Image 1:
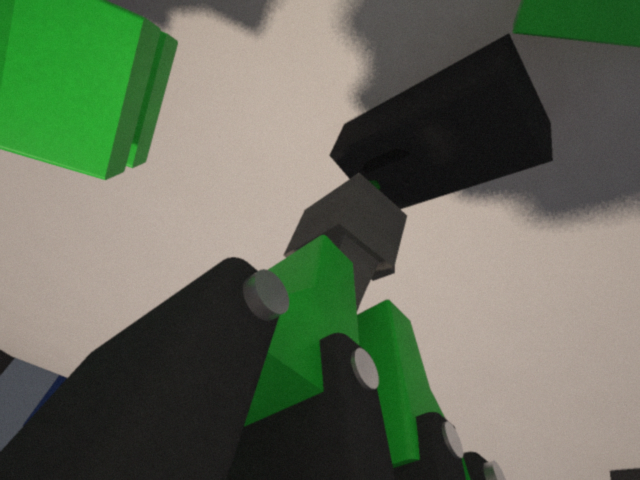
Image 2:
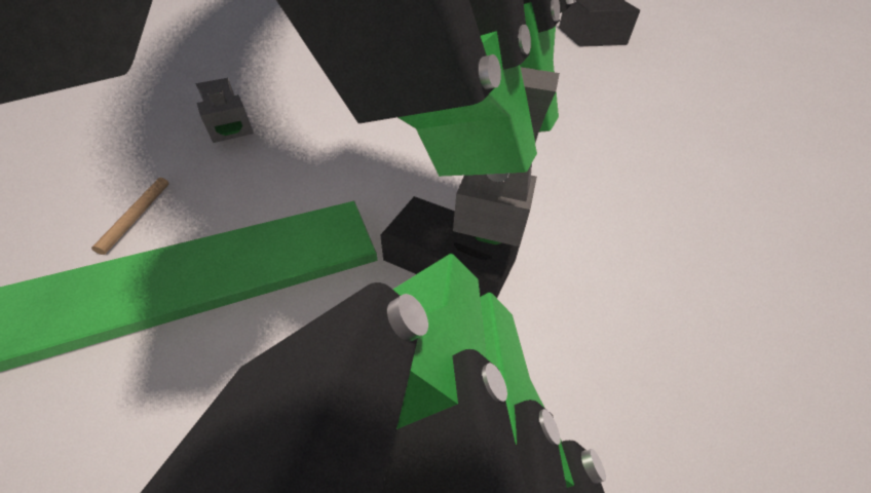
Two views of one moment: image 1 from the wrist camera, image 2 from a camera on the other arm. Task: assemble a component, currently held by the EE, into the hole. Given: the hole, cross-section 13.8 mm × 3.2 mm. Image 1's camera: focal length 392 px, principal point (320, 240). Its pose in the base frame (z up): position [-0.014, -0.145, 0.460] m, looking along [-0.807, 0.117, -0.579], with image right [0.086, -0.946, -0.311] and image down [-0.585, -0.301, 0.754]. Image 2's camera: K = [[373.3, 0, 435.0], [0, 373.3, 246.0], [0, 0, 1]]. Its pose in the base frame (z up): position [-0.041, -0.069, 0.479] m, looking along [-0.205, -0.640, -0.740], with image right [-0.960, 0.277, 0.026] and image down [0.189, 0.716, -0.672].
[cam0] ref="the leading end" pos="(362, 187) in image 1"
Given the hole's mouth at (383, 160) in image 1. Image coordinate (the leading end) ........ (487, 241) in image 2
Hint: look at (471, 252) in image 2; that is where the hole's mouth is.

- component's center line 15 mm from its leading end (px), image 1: (345, 234)
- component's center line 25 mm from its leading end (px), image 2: (499, 176)
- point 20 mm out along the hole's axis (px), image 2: (478, 206)
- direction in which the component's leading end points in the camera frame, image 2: [-0.03, 0.67, 0.74]
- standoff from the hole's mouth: 7 mm
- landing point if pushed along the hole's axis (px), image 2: (484, 256)
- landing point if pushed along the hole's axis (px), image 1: (369, 167)
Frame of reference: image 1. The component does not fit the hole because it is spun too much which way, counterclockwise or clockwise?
counterclockwise
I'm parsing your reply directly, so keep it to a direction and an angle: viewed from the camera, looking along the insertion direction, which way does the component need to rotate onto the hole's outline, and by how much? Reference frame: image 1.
clockwise 10°
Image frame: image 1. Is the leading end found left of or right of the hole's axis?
left
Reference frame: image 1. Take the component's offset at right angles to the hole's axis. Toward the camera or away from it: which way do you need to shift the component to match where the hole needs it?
Toward
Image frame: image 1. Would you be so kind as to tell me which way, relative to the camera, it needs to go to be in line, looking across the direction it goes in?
Toward the camera
